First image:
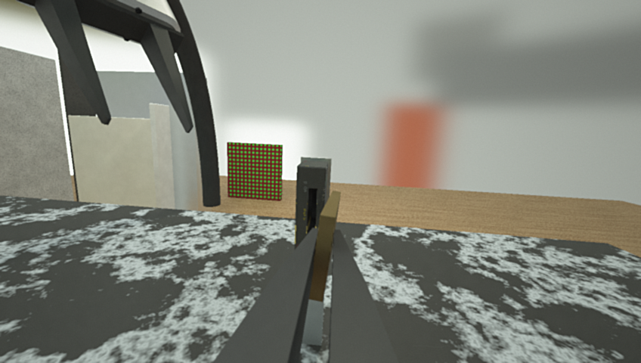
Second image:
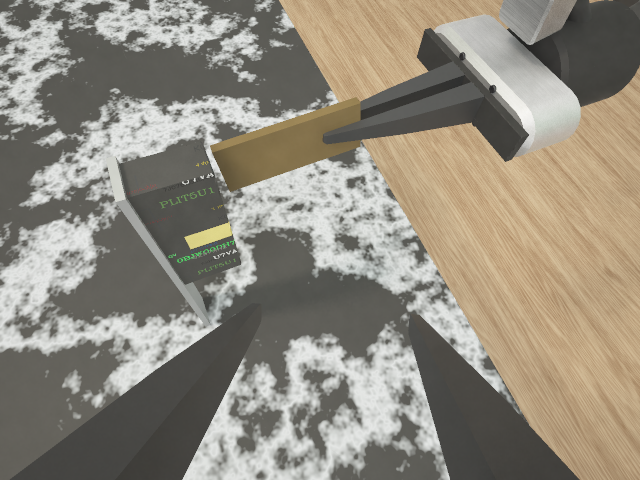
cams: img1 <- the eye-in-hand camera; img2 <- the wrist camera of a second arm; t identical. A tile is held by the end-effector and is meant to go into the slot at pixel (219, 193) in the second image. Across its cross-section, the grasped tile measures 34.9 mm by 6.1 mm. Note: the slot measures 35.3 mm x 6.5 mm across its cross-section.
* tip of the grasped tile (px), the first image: x=333, y=214
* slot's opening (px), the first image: x=312, y=211
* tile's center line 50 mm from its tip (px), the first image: x=328, y=232
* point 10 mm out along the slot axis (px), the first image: x=310, y=215
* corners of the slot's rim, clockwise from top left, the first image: x=308, y=188, x=317, y=188, x=315, y=233, x=306, y=233
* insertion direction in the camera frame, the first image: [0.08, -0.18, 0.98]
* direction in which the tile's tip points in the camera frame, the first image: [0.12, -0.07, 0.99]
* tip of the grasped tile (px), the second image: x=220, y=170
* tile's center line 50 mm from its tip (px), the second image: x=298, y=143
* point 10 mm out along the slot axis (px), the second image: x=236, y=188
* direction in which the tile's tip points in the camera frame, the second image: [-0.93, 0.35, -0.12]
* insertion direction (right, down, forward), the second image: [-0.92, 0.33, -0.23]
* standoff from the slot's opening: 5.5 mm
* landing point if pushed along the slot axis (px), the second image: x=211, y=172
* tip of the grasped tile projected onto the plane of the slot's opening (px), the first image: x=333, y=212

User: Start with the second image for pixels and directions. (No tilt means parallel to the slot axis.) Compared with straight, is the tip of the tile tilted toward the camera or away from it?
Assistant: The tip is tilted 6.4° away from the camera.

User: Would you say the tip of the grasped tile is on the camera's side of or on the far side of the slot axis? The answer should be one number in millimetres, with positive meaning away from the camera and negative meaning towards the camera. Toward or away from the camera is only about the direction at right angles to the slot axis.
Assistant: +10.1

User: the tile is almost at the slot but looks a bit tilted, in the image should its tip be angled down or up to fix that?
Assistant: its tip should be angled up.

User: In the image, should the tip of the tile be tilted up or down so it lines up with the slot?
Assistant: up

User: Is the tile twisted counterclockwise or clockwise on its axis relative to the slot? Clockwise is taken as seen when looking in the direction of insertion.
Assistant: clockwise

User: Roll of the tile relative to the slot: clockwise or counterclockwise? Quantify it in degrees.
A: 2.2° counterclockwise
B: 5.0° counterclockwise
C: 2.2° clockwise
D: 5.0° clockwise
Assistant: D

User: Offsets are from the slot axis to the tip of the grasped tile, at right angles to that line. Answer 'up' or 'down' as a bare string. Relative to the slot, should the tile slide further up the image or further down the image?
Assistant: down

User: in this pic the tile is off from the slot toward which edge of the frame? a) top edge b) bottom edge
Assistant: a

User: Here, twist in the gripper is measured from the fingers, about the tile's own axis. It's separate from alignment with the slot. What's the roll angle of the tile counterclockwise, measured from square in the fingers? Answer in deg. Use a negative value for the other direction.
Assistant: -5.1

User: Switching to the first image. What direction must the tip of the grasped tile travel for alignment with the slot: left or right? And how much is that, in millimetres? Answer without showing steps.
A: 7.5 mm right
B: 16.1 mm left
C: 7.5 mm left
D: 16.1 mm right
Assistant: B
